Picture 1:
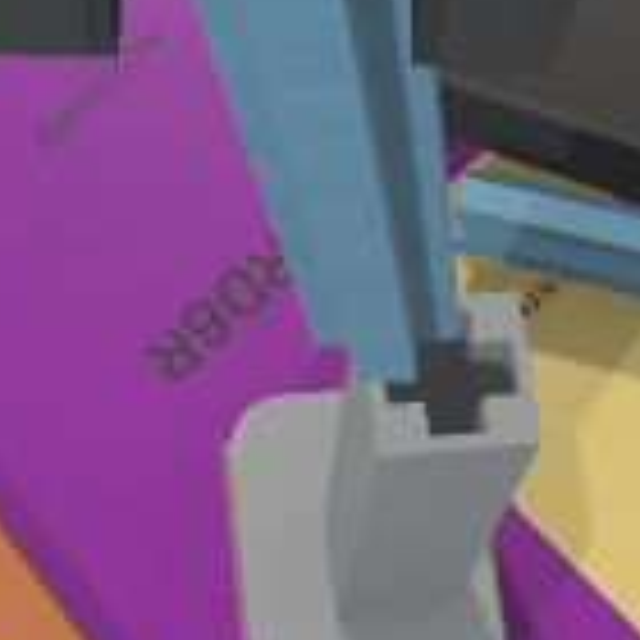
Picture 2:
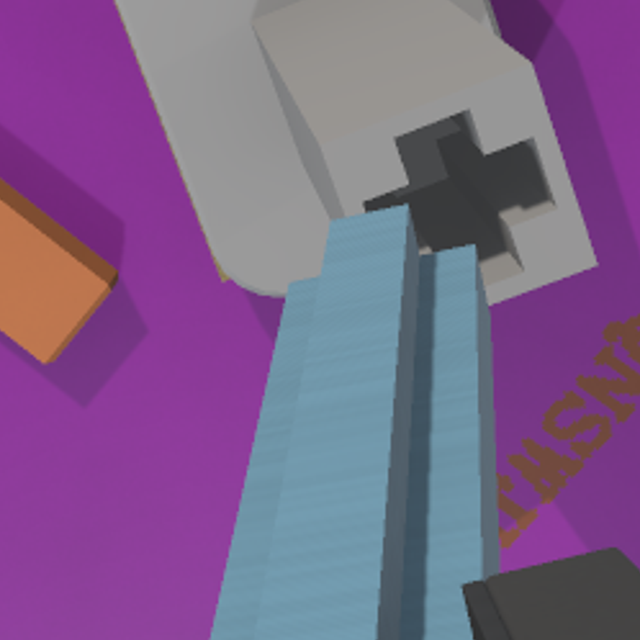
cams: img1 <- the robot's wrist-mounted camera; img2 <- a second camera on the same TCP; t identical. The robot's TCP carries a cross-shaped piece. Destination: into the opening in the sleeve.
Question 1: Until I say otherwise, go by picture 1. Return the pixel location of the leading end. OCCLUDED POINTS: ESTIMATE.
(386, 317)
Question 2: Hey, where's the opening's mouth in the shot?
(449, 371)
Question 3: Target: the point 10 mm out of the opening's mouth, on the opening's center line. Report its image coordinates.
(461, 336)
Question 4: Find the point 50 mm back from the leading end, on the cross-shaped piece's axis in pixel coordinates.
(327, 52)
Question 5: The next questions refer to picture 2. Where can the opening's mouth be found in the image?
(459, 205)
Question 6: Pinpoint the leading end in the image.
(389, 295)
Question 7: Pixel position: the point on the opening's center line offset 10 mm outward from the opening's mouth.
(479, 231)
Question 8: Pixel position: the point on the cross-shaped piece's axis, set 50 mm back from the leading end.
(364, 572)
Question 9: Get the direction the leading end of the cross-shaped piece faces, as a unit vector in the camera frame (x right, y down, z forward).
[0.20, -0.40, 0.89]
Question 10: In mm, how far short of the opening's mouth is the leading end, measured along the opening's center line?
17.2 mm
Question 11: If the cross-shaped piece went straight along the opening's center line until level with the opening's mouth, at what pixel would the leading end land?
(363, 246)
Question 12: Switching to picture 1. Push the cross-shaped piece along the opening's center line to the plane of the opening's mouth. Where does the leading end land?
(373, 380)
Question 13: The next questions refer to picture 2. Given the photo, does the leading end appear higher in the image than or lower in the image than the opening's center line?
lower
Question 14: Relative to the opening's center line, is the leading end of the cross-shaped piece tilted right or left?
right
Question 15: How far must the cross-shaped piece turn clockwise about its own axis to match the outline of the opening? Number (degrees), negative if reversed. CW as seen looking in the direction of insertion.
-7
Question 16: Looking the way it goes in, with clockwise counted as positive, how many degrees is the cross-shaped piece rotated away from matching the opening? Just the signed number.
+7
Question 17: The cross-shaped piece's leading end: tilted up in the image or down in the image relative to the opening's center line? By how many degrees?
up, 5°
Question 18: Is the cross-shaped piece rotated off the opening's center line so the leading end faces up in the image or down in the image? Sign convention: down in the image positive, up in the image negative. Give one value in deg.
-5
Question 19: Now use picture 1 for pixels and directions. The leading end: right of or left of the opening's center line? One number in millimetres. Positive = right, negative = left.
-8.3
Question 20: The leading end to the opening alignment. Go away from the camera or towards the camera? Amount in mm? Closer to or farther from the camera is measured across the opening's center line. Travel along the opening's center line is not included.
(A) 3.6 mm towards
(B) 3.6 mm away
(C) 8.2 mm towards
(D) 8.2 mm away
B
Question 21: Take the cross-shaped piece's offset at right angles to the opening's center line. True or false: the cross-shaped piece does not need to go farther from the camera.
False
